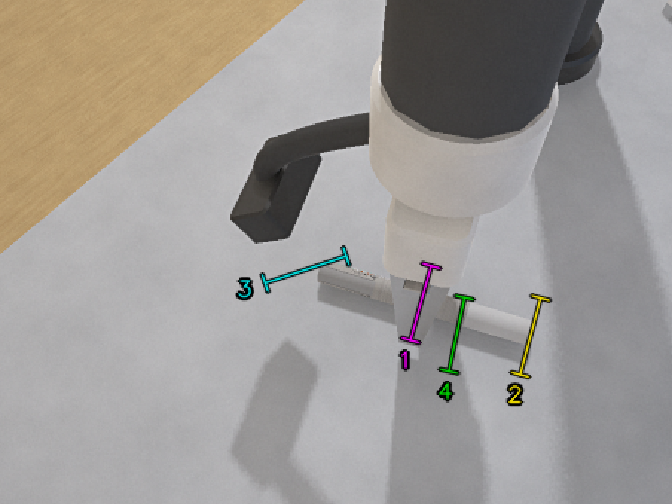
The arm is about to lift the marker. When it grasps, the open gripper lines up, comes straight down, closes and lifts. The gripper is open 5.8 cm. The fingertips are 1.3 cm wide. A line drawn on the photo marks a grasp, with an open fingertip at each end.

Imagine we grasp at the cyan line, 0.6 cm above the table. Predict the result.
A finger catches its edge, and pushes it aside.
